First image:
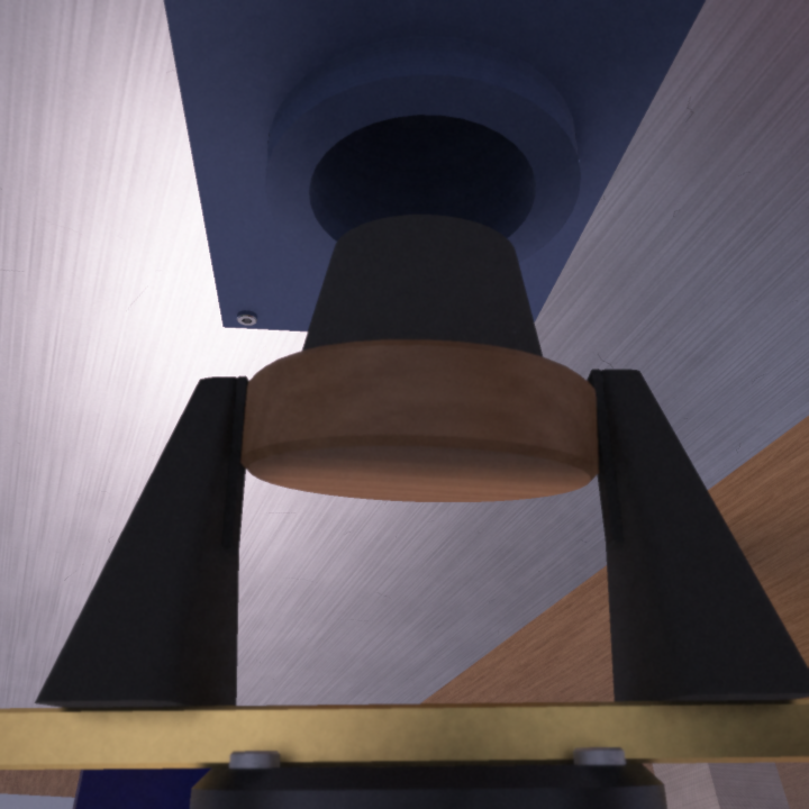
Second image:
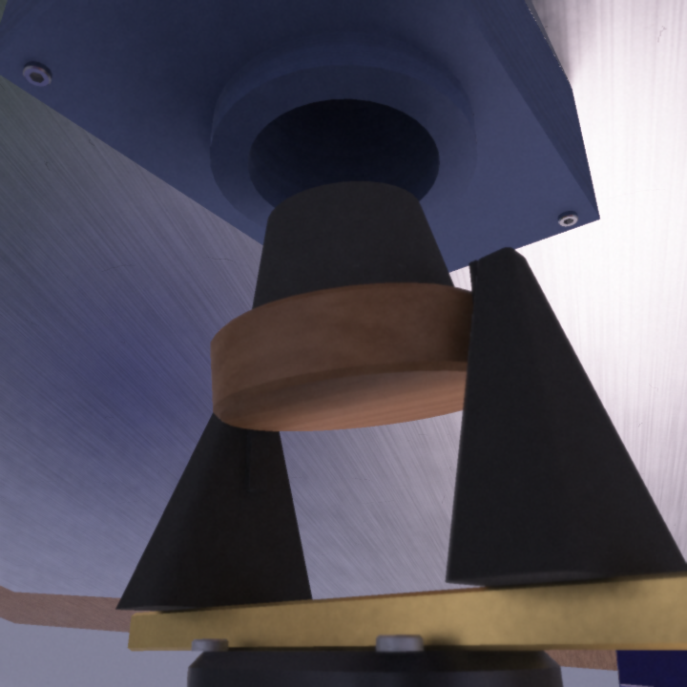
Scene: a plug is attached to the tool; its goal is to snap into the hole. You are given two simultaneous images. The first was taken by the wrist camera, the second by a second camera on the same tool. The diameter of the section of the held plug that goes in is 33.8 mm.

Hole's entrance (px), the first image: (422, 200)
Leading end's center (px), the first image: (424, 259)
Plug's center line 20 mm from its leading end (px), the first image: (420, 391)
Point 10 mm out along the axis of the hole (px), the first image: (423, 254)
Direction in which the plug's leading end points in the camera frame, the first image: [0.03, -0.96, 0.26]
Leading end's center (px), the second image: (344, 221)
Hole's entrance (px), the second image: (343, 171)
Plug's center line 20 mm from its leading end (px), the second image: (356, 331)
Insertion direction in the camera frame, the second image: [-0.01, -0.90, 0.43]
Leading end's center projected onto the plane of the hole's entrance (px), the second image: (343, 170)
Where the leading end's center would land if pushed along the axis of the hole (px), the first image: (422, 199)
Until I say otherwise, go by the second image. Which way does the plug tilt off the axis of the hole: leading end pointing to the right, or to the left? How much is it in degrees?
5 degrees left
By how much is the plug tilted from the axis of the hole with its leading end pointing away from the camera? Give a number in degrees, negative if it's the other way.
-9
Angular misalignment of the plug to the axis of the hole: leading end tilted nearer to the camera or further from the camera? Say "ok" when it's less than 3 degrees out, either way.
Nearer
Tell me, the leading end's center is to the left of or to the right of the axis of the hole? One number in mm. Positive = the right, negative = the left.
0
